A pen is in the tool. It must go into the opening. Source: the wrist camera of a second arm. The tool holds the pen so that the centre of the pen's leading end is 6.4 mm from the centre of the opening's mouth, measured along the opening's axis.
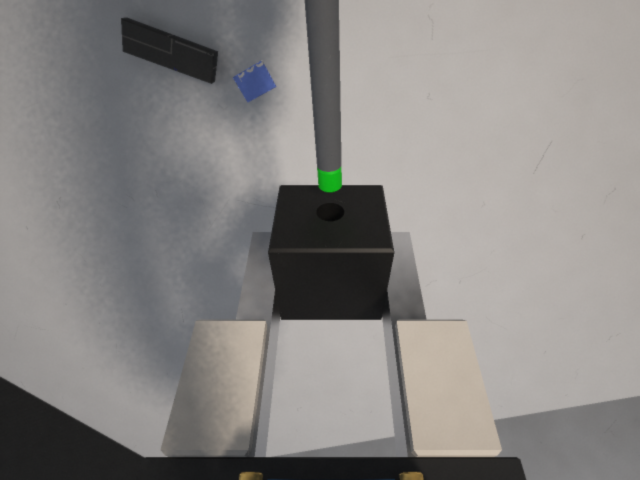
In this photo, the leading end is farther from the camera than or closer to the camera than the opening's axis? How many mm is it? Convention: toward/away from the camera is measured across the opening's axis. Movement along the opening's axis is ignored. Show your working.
Leading end at (330, 187), opening at (330, 211)
Gap along the axis ≈ 6.4 mm
Pushed straight in, it lands at (330, 202)
Its miss has a component of 9.4 px farther from the camera
Scale that way ≈ 1.92 px/mm
Offset = 9.4 / 1.92 = 4.9 mm
Answer: Farther, 4.9 mm

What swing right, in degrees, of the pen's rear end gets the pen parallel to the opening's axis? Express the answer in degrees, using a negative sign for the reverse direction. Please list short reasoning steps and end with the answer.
Leading end at (330, 187)
50 mm back along its center line: (322, 8)
If it were straight, that would be at (329, 9)
The difference has a component of 7.7 px left
At about 4.4 px/mm, that's 7.7 / 4.4 = 1.8 mm
Its rear end leans asin(1.8 / 50) = 2° that way, so its leading end points right
Answer: 2

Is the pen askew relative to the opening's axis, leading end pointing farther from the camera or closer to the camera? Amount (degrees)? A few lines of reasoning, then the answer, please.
Leading end at (330, 187)
50 mm back along its center line: (322, 8)
If it were straight, that would be at (329, 9)
The difference has a component of 0.8 px farther from the camera
At about 1.08 px/mm, that's 0.8 / 1.08 = 0.7 mm
Its rear end leans asin(0.7 / 50) = 1° that way, so its leading end points closer to the camera
Answer: Closer, 1 degree

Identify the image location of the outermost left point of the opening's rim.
(316, 211)

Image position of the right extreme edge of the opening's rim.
(344, 211)

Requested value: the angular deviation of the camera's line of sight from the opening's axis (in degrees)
49 degrees

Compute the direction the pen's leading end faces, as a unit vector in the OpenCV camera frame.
[0.04, 0.71, 0.70]
